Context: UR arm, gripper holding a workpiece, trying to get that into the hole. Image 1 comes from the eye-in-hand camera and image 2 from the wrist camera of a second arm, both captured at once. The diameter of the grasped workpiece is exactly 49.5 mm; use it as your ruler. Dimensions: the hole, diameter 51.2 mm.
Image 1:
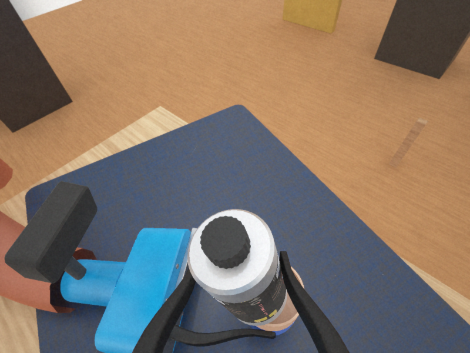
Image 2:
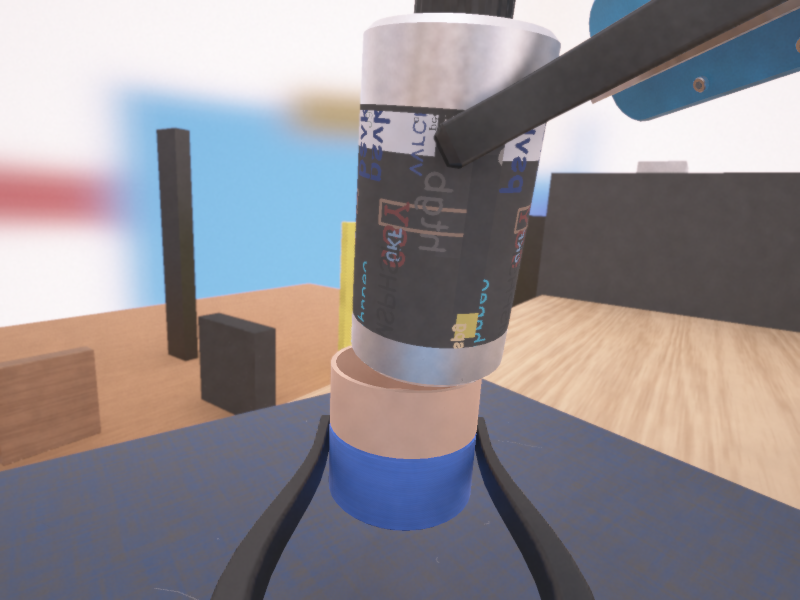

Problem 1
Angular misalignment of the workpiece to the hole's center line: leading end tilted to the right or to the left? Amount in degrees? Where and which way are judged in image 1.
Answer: Right, 10°
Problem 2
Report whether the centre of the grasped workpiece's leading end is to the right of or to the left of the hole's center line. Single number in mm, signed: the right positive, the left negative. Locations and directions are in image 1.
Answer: -13.4
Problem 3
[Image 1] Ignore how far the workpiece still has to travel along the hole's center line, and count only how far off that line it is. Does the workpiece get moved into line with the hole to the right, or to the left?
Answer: right
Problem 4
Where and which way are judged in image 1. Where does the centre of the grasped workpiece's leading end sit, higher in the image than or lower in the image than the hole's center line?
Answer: Lower
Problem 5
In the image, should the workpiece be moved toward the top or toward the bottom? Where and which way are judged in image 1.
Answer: Top
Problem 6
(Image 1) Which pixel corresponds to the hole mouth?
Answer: [271, 290]
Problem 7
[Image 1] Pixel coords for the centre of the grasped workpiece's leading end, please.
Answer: [256, 291]
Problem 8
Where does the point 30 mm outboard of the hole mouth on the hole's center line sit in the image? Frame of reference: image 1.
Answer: [274, 278]
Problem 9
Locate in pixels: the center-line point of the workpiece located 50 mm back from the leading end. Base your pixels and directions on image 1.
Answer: [243, 271]
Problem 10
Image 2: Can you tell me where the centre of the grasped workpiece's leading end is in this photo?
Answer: [425, 348]
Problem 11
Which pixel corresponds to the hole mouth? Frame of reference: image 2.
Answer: [406, 362]
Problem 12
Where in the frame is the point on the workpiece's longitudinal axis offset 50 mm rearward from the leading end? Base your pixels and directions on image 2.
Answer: [442, 196]
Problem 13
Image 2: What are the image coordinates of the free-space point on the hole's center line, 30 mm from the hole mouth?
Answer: [411, 281]
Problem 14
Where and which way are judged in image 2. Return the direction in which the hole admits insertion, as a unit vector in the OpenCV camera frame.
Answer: [-0.05, 0.97, 0.22]
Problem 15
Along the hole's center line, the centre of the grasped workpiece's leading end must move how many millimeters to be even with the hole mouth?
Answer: 9.6 mm
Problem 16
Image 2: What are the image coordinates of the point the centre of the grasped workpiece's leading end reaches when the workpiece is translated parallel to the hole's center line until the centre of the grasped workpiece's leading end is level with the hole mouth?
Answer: [423, 375]
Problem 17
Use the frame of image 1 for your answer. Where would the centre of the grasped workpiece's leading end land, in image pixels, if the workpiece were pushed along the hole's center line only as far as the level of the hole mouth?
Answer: [256, 294]
